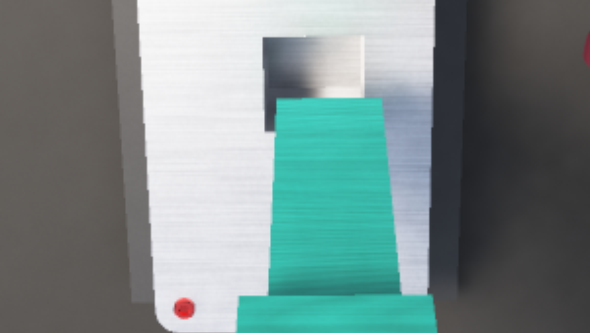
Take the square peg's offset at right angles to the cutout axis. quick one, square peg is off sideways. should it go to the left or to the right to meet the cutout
to the left

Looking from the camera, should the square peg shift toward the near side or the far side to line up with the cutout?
Near side

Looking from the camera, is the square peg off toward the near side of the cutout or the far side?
Far side

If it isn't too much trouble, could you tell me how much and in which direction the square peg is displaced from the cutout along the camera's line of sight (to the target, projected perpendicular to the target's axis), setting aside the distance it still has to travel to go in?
4 mm away from the camera

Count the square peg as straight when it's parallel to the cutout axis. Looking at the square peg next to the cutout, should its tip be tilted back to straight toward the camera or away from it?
Its tip should be tilted back away from the camera.

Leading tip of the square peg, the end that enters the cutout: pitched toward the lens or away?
Toward the lens
